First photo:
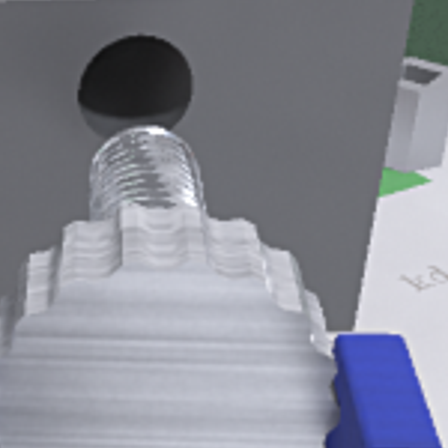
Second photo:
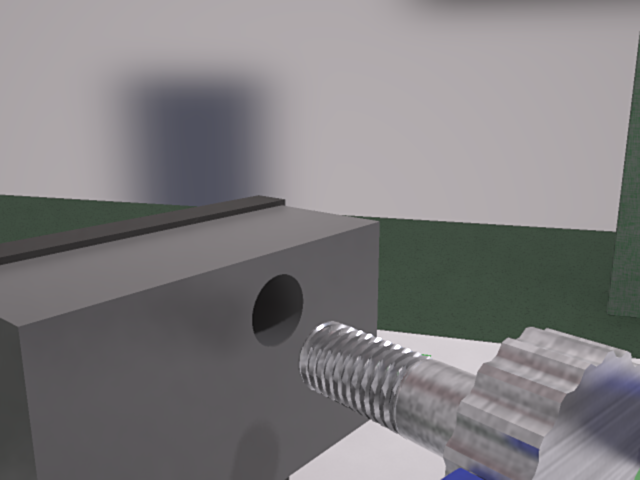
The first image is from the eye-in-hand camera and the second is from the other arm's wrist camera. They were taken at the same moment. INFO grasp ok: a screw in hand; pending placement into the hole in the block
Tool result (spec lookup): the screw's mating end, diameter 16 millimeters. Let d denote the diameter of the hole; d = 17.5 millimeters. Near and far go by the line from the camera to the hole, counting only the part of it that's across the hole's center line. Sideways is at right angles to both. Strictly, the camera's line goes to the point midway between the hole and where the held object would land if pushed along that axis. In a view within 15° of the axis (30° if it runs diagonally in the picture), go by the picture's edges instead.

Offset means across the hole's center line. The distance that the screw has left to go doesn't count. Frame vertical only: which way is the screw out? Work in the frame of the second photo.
Toward the bottom
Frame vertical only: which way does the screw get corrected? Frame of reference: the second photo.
Toward the top
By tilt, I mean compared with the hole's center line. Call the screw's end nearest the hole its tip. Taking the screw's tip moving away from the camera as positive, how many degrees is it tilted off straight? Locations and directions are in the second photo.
9°
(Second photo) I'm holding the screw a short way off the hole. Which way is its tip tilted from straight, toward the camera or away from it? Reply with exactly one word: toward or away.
away
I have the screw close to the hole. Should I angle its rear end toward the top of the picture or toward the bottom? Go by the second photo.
Top
